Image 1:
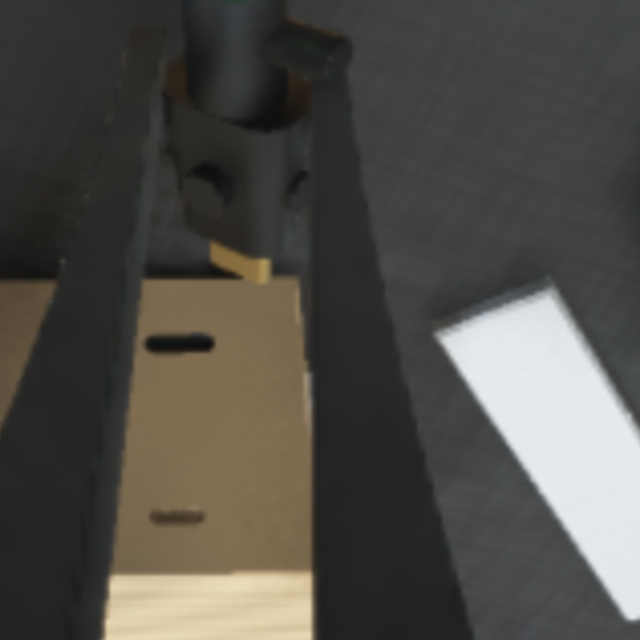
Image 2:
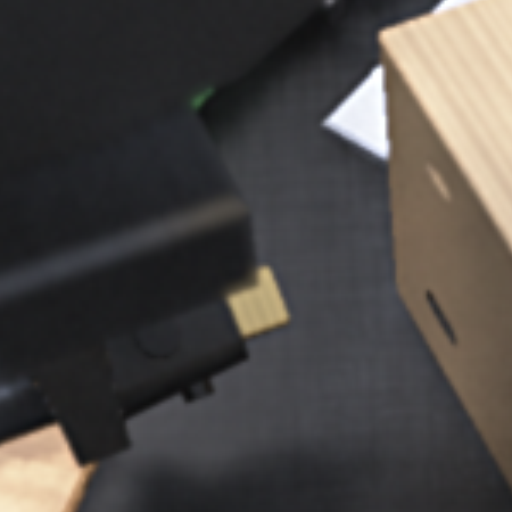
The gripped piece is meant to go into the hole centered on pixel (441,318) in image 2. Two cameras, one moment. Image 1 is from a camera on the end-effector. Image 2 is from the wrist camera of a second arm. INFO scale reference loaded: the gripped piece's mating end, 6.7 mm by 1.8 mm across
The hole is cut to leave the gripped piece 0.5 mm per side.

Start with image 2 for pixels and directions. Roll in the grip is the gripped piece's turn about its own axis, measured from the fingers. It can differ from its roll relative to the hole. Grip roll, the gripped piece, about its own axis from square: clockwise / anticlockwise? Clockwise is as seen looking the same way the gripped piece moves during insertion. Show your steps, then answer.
Across its tip, its midline runs from (266, 265) to (289, 324)
Square in the fingers, that would run from (266, 272) to (290, 318)
So it's rolled about 31° clockwise
Answer: Clockwise

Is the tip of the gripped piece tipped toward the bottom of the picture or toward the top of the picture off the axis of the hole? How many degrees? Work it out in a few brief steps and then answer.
Tip at (278, 295)
30 mm back along its center line: (17, 390)
If it were straight, that would be at (19, 394)
The difference has a component of 4.3 px toward the top of the picture
At about 9.86 px/mm, that's 4.3 / 9.86 = 0.4 mm
Its tail end leans asin(0.4 / 30) = 1° that way, so its tip points toward the bottom of the picture
Answer: 1 deg down

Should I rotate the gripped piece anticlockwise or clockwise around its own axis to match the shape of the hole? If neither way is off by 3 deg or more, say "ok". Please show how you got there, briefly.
Across its tip, its midline runs from (266, 265) to (289, 324)
Matched to the hole, that would run from (266, 273) to (290, 317)
So it's rolled about 34° clockwise
Answer: Anticlockwise
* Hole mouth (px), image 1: (179, 343)
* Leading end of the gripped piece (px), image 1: (240, 267)
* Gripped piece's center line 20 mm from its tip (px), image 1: (237, 114)
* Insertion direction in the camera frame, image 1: [0.02, 0.84, 0.55]
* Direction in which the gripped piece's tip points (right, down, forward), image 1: [0.03, 0.81, 0.58]
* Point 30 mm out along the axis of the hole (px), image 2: (200, 414)
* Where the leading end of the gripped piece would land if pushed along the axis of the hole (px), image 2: (415, 242)
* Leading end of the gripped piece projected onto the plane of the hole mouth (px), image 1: (240, 385)
